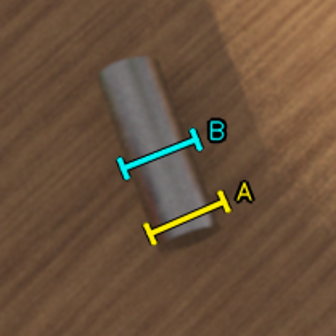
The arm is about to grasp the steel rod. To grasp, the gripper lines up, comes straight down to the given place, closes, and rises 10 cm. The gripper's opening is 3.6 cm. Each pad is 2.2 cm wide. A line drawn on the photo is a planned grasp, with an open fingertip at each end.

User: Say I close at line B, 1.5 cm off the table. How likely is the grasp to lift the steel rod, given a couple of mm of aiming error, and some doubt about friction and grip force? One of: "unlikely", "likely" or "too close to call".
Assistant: likely
